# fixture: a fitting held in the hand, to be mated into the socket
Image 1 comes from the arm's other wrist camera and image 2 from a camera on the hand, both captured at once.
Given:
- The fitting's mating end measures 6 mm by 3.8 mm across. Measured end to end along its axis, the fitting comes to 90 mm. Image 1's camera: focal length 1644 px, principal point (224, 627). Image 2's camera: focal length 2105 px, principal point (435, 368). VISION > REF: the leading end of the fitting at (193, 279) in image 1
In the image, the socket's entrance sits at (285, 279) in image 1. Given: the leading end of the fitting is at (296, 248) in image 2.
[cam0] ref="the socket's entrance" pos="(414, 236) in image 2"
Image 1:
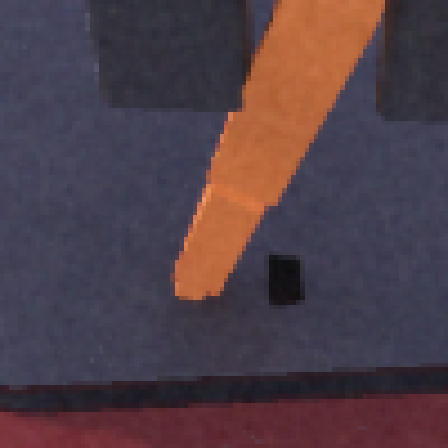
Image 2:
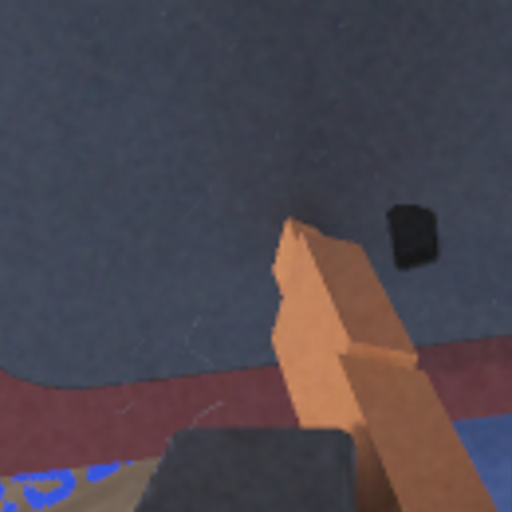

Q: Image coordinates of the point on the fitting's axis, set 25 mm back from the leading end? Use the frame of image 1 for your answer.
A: (222, 219)

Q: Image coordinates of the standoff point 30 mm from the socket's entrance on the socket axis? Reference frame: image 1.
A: (299, 208)

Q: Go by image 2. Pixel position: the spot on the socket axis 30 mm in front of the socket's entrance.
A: (426, 339)

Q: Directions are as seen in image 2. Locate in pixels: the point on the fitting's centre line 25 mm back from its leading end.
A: (330, 326)

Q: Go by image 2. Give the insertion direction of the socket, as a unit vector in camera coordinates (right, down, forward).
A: [-0.04, -0.36, 0.93]

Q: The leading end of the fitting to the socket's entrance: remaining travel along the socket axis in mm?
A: 0 mm

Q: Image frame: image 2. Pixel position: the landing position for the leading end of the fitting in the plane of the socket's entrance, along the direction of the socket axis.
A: (296, 247)

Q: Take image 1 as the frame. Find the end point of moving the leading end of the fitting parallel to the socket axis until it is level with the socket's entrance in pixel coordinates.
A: (193, 280)

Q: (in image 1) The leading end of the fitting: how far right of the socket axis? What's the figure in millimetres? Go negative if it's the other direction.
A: -12

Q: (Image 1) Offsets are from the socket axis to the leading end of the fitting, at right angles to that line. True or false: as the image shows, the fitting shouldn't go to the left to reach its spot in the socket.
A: True

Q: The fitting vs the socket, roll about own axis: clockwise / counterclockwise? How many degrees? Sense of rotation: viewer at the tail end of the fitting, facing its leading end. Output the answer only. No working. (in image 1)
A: 23° clockwise

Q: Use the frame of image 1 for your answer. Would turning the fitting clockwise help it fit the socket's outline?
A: No.

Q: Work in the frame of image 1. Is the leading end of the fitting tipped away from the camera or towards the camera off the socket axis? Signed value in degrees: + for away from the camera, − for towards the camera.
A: -1

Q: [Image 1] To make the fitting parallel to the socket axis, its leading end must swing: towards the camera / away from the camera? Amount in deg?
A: 1° away

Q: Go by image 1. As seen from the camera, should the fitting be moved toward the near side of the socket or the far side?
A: far

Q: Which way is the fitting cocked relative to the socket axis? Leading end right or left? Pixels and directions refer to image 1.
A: Left

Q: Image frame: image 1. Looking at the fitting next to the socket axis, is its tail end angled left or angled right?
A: Right

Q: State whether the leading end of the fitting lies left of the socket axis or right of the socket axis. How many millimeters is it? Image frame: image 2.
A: 12 mm left

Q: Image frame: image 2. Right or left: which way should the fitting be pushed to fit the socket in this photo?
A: It should be pushed to the right.
